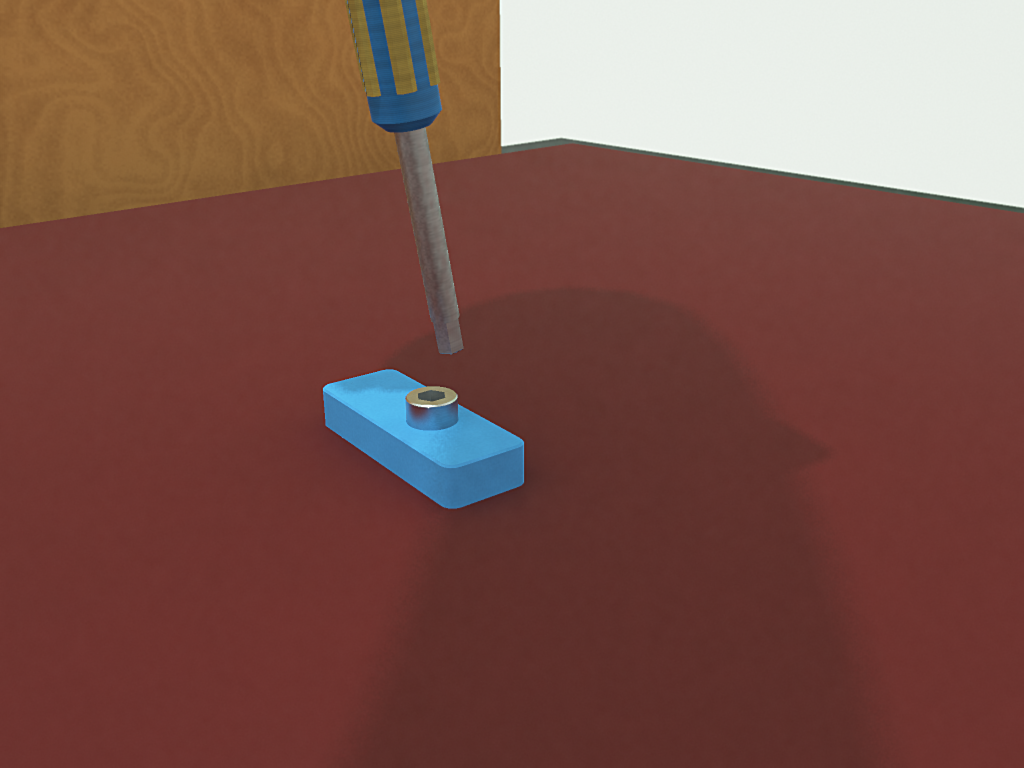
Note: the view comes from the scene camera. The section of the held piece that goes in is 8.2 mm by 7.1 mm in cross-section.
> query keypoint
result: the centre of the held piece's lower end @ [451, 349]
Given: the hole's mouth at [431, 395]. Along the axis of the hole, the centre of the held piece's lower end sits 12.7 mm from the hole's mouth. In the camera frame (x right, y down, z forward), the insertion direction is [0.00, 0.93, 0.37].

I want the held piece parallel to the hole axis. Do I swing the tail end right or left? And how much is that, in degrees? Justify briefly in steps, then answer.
Tip at [451, 349]
50 mm back along its center line: [419, 180]
If it were straight, that would be at [445, 174]
The difference has a component of 26.8 px left
At about 3.76 px/mm, that's 26.8 / 3.76 = 7.1 mm
Its tail end leans asin(7.1 / 50) = 8° that way, so its tip points right
So: right, 8°

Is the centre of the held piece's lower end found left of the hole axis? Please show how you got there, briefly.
Tip at [451, 349], hole at [431, 395]
Gap along the axis ≈ 12.7 mm
Pushed straight in, it lands at [452, 390]
Its miss has a component of 21.0 px right
Scale that way ≈ 3.46 px/mm
Offset = 21.0 / 3.46 = 6.1 mm
So: no

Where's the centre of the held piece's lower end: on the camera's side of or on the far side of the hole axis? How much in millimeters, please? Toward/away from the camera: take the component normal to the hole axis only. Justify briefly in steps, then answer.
Tip at [451, 349], hole at [431, 395]
Gap along the axis ≈ 12.7 mm
Pushed straight in, it lands at [452, 390]
Its miss has a component of 4.9 px away from the camera
Scale that way ≈ 1.31 px/mm
Offset = 4.9 / 1.31 = 3.7 mm
So: far side, 3.7 mm

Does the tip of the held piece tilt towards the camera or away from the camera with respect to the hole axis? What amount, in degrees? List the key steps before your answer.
If it were straight, the held piece would be seen about 70° from end-on
It's seen about 65° from end-on
Its tail end leans 70 - 65 = 5° towards the camera, so its tip points away from the camera
So: away, 5°
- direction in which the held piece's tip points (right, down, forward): [0.14, 0.88, 0.46]
